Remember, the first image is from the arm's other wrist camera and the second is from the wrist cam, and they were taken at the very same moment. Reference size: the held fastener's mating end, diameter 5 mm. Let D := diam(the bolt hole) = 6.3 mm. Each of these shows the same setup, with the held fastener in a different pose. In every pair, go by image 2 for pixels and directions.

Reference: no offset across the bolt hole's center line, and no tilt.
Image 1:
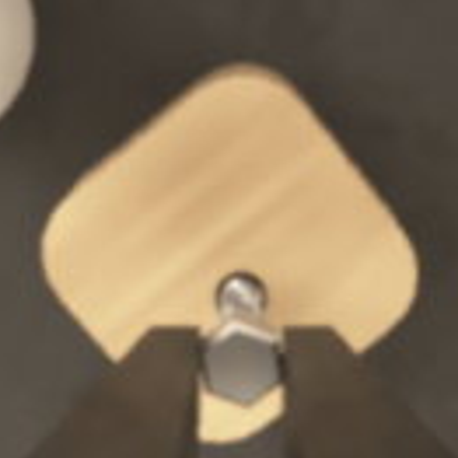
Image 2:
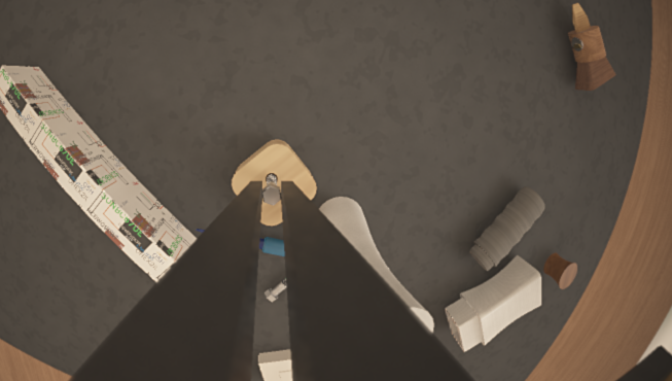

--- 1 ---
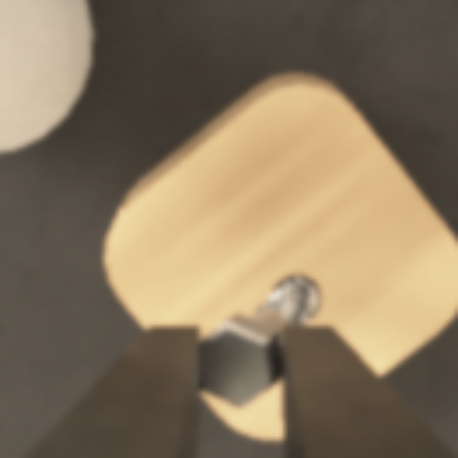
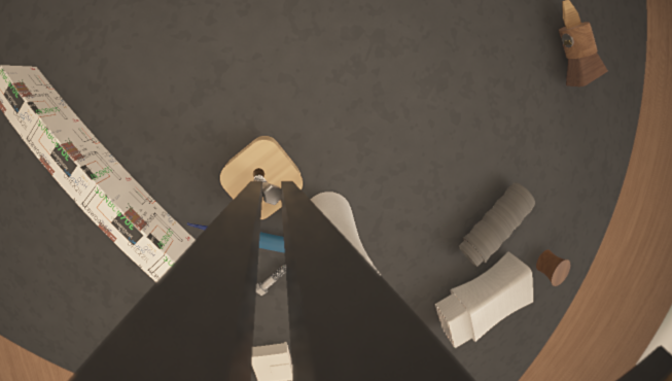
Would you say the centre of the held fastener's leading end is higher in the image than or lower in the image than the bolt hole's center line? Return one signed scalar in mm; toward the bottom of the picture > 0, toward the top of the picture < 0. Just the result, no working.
+1.7

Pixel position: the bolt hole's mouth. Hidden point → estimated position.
x=258, y=173

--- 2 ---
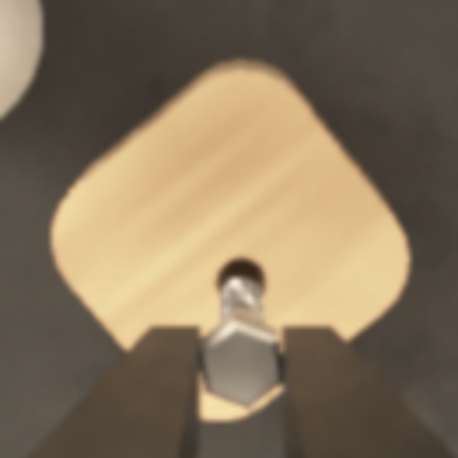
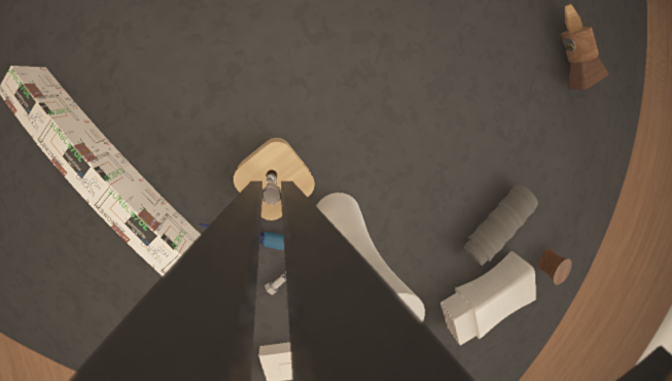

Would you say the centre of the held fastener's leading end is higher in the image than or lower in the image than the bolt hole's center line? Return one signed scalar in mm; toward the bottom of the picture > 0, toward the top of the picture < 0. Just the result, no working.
0.0

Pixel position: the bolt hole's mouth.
x=271, y=175

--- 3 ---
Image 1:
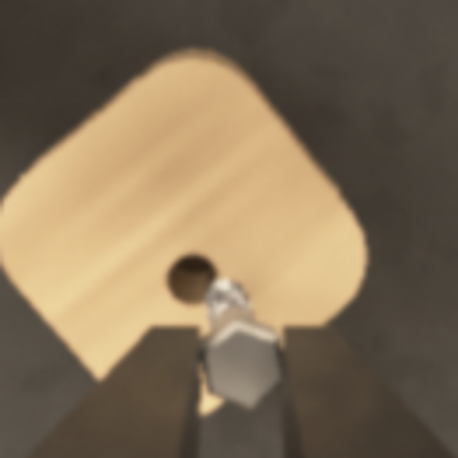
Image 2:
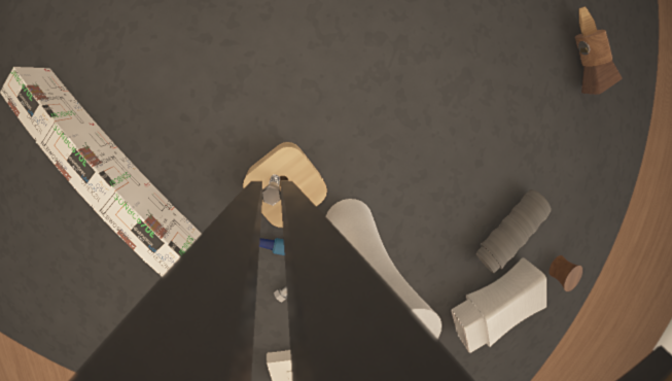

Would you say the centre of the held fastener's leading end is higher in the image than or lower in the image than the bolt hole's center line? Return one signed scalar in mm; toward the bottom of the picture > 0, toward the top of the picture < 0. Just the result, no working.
-1.8

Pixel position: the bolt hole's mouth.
x=282, y=181

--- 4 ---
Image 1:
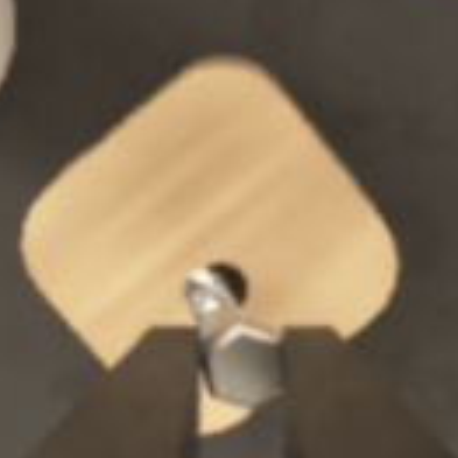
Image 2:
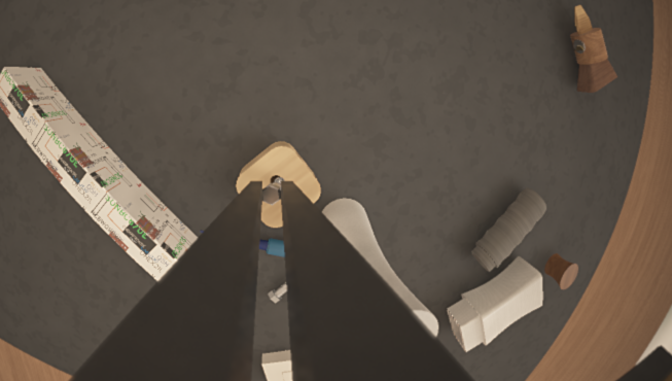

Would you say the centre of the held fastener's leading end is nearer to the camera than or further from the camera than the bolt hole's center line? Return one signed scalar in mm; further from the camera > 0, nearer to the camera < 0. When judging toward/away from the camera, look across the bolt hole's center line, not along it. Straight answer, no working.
+0.2

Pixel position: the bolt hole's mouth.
x=276, y=181

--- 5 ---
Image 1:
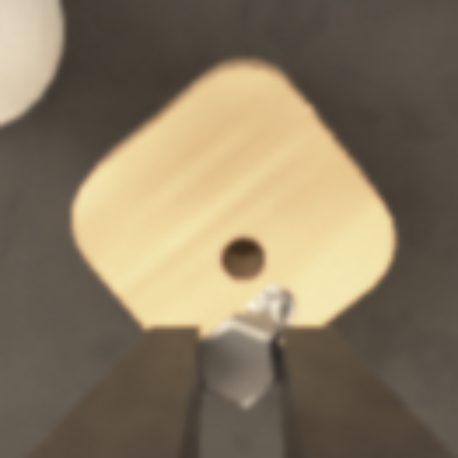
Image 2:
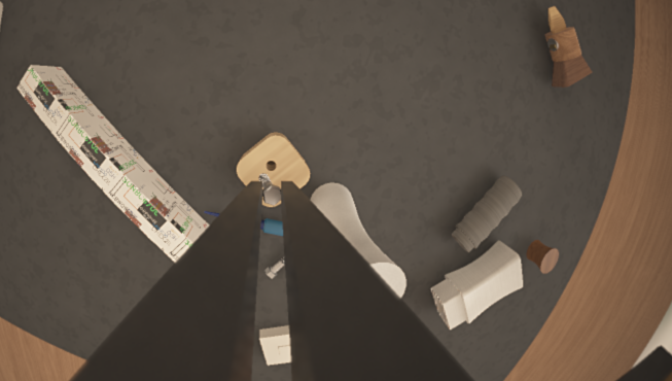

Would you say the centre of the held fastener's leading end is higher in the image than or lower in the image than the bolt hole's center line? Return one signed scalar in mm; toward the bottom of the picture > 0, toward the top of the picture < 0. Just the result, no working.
+0.3

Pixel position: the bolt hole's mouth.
x=271, y=165
